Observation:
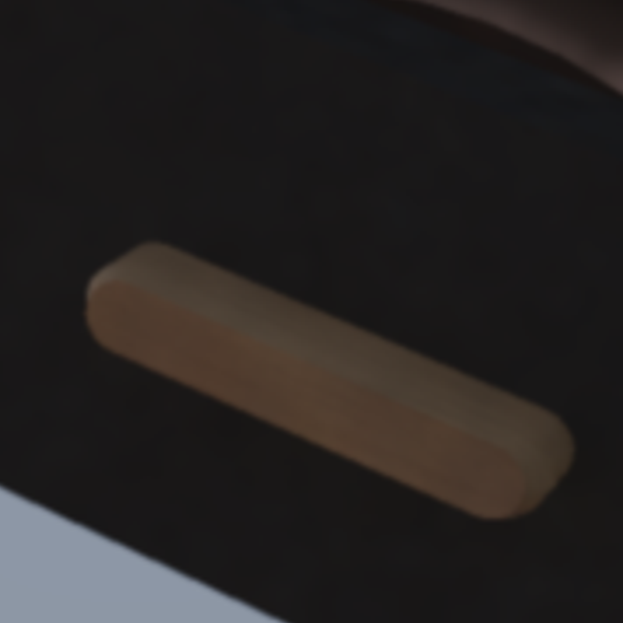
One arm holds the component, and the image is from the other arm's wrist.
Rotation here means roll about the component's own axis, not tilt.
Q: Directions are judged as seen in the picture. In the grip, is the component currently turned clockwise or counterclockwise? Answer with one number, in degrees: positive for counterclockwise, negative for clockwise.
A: -9
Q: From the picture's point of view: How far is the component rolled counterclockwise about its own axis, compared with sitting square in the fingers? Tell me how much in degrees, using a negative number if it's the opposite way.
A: -9
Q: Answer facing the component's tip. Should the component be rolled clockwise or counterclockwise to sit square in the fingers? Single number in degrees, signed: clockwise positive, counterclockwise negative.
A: -9
